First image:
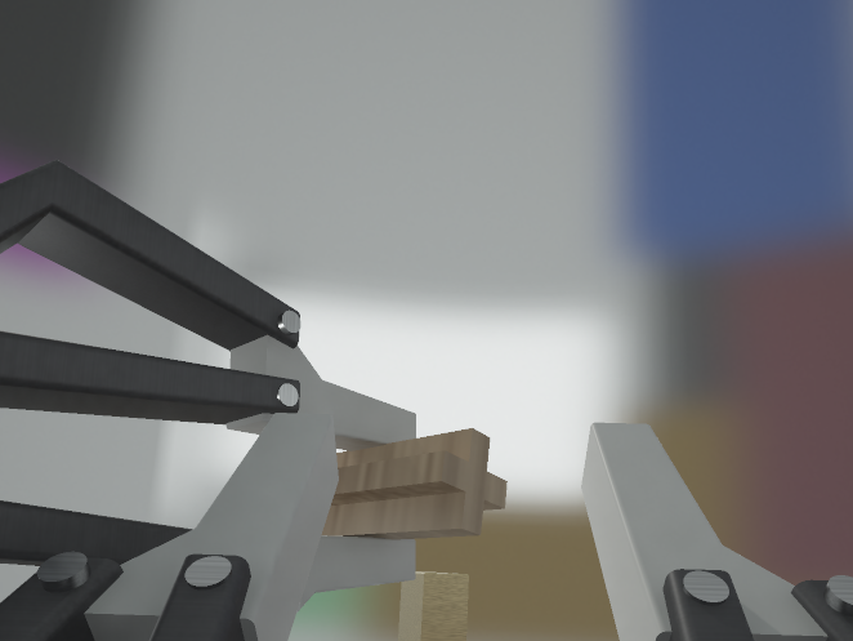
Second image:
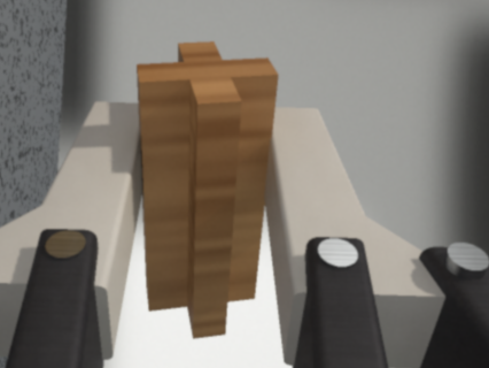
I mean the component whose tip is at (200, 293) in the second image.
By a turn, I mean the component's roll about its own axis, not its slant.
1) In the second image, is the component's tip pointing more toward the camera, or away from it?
Away

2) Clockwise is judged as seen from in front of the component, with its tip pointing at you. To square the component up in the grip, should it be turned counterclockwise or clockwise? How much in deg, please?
11° counterclockwise

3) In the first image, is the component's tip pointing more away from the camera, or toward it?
Toward
